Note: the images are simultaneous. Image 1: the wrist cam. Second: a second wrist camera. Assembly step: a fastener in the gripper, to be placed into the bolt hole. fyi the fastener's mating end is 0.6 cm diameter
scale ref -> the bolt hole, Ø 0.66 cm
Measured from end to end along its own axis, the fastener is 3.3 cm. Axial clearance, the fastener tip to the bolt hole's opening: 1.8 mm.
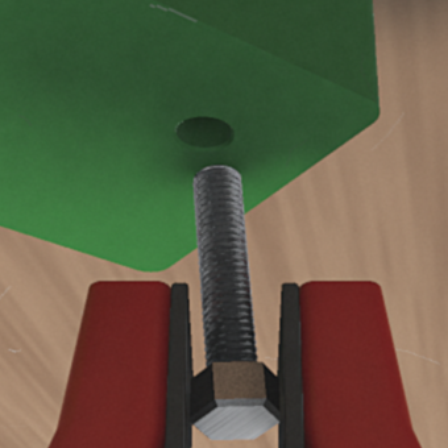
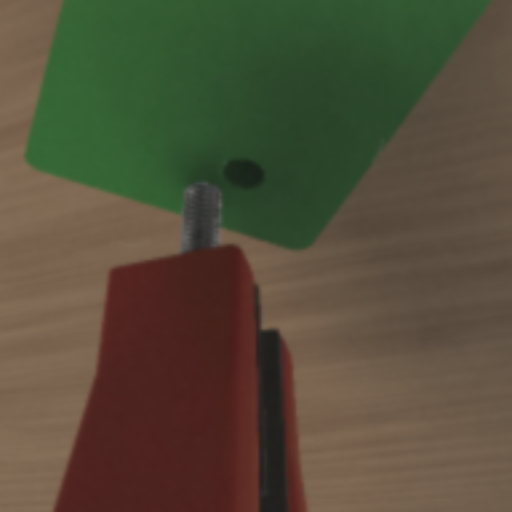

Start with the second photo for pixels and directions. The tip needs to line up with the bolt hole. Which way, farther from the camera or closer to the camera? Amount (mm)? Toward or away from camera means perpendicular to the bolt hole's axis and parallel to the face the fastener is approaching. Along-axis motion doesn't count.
4.1 mm closer
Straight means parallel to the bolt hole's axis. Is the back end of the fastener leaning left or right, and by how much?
Right, 6.2°
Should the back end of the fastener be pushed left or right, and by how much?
Left, 6.2°
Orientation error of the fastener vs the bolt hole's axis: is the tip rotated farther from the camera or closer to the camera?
closer
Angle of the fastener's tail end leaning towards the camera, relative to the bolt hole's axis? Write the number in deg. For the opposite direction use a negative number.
-1.9
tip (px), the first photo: [216, 178]
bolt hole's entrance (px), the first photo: [203, 134]
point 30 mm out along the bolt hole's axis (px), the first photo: [200, 368]
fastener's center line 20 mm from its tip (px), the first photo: [228, 318]
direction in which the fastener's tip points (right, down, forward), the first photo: [-0.07, -0.85, 0.52]
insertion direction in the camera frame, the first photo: [0.00, -0.89, 0.45]
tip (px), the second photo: [203, 192]
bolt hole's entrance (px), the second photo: [243, 174]
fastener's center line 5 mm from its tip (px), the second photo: [201, 218]
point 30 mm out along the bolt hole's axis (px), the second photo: [215, 340]
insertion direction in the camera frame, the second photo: [0.15, -0.83, 0.53]
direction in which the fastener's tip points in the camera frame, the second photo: [0.04, -0.86, 0.50]
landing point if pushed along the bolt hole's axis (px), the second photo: [204, 184]
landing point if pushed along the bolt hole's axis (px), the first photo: [216, 166]
